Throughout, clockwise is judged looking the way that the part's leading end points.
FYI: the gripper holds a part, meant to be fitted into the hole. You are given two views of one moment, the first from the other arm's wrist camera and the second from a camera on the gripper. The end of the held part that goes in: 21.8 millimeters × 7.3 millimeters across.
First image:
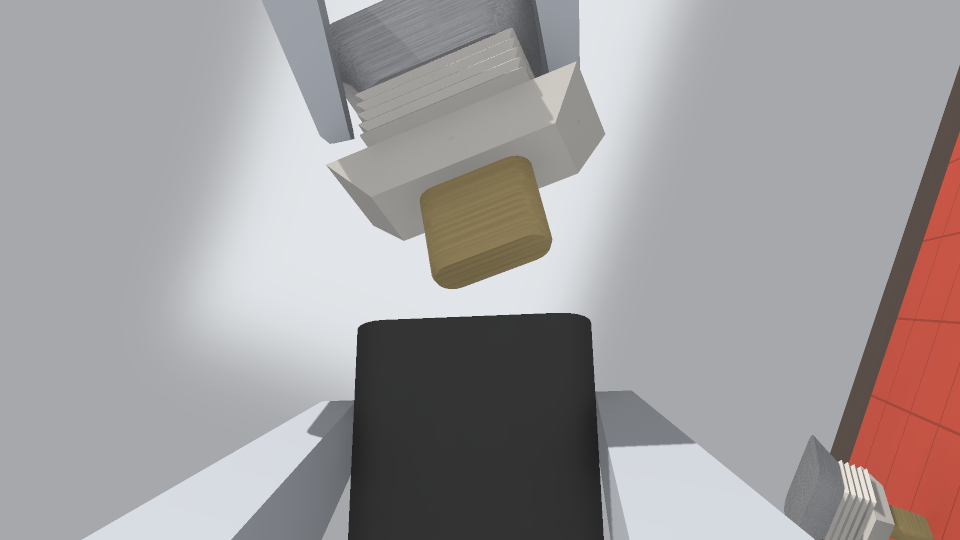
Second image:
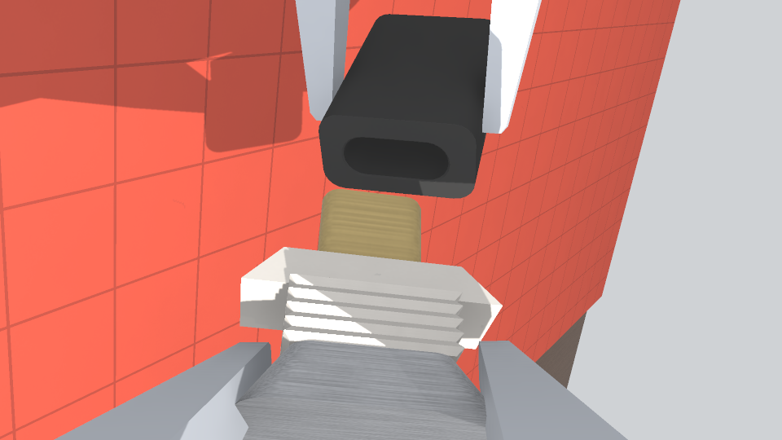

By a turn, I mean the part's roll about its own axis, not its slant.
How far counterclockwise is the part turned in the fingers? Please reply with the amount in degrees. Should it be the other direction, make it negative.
-14
